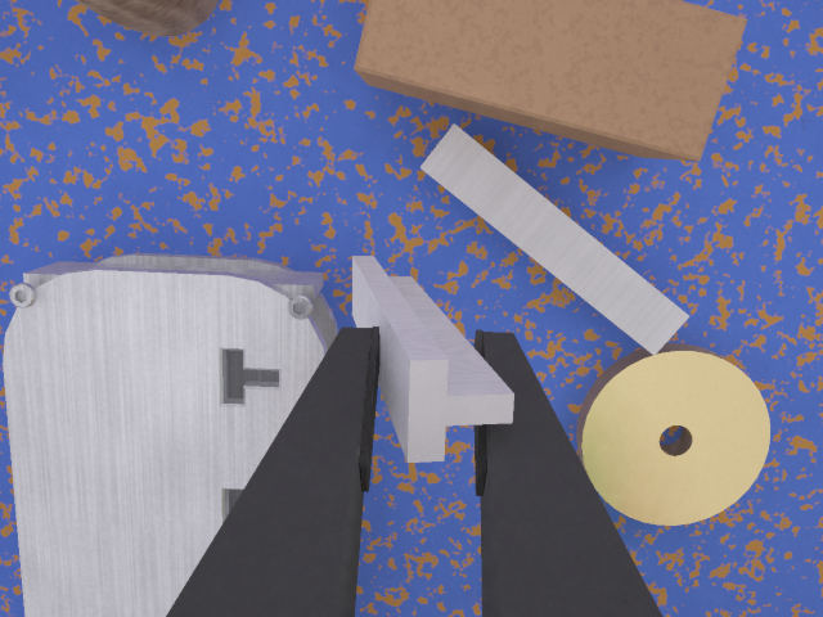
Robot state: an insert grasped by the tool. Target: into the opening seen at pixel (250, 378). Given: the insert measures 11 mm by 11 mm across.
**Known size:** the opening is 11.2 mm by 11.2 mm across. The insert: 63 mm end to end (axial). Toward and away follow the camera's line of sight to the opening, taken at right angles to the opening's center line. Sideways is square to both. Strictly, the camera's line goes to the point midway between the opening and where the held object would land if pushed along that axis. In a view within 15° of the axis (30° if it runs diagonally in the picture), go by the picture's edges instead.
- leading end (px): (381, 284)
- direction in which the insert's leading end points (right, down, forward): [-0.17, -0.23, 0.96]
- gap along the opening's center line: 4.8 mm
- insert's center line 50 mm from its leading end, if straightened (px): (359, 365)
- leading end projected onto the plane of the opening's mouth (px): (383, 280)
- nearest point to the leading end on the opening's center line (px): (244, 386)
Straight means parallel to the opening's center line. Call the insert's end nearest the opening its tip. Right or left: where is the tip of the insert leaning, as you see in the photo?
left
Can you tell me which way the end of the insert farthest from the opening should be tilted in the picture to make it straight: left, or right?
Left
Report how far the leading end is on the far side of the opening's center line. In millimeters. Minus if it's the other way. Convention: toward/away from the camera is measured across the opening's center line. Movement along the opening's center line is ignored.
-30.5
